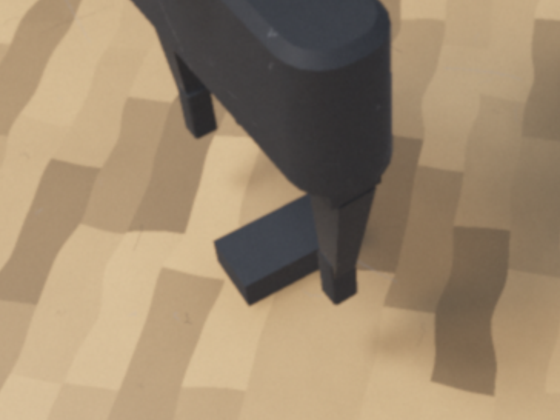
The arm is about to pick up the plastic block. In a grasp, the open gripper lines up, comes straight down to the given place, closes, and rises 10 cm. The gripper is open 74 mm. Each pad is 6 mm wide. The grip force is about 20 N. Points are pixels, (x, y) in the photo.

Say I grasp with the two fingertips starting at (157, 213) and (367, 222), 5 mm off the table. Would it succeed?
No
